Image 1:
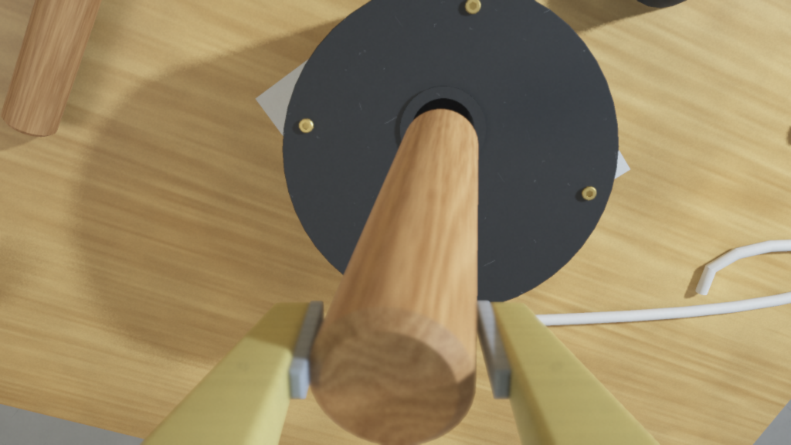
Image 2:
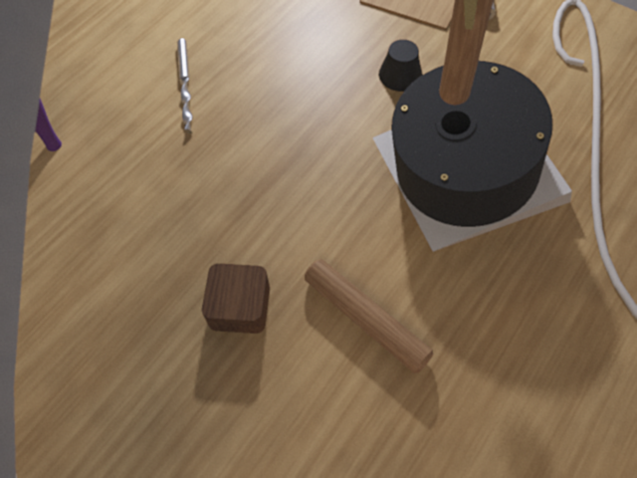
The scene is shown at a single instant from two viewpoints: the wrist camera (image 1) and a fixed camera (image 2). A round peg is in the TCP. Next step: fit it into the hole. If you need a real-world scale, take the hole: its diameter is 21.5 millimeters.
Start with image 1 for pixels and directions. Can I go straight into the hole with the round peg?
Not yet. Tilt the round peg's back end 5° right and 6° up in the image, pivoting on its tip. Move the round peg 2 mm right and 1 mm down in the image. Then guide it straight in.
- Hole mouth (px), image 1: x=442, y=130
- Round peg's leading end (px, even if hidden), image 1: x=440, y=144
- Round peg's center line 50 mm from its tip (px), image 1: x=426, y=210
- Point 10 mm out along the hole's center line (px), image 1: x=443, y=134
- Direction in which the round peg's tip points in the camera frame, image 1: [0.12, -0.40, 0.91]
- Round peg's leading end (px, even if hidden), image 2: x=454, y=93
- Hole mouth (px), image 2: x=455, y=122
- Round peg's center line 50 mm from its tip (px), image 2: x=463, y=48
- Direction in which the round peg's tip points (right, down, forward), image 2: [0.08, 0.33, 0.94]
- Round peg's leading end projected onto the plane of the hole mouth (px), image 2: x=453, y=124
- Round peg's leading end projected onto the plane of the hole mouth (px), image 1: x=438, y=126
